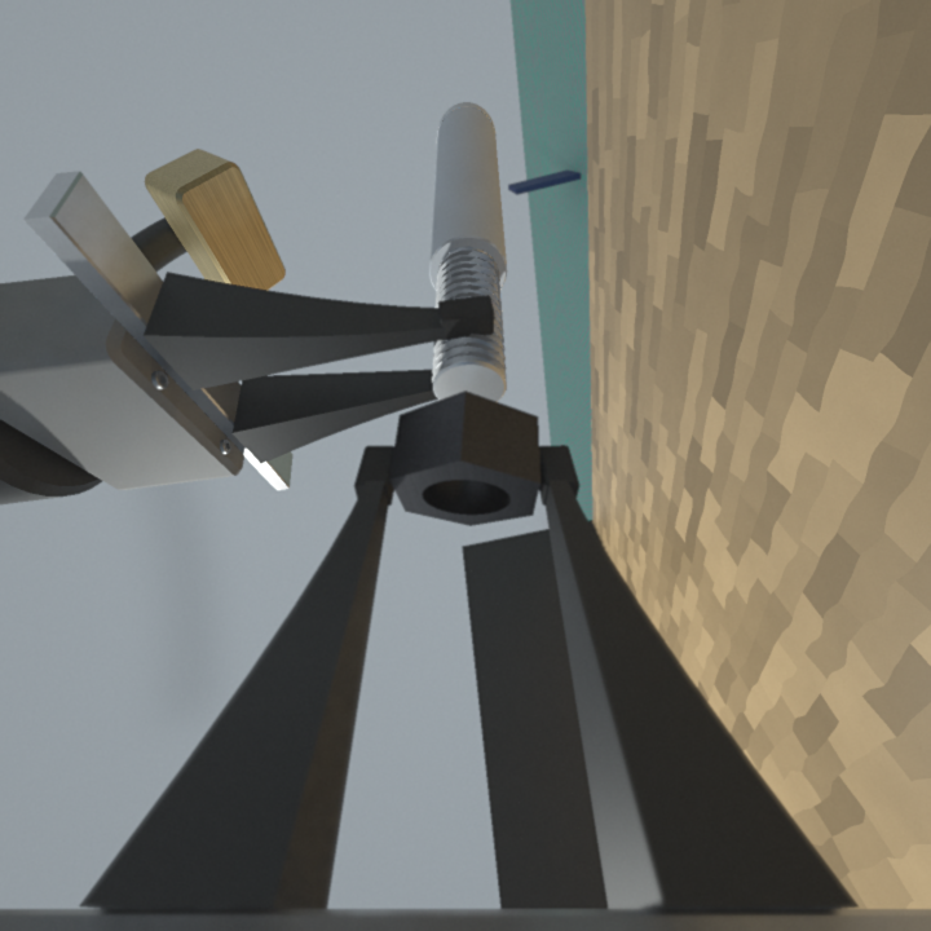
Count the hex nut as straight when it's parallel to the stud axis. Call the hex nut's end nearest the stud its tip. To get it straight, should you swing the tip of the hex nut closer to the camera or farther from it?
farther
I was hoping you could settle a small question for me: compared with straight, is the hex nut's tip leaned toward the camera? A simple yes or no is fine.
Yes
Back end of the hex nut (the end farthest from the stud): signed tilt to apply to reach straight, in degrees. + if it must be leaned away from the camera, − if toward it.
-3°
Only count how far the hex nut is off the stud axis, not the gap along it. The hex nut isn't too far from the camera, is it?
Yes, it is.
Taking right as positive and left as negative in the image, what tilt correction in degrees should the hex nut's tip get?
-4°
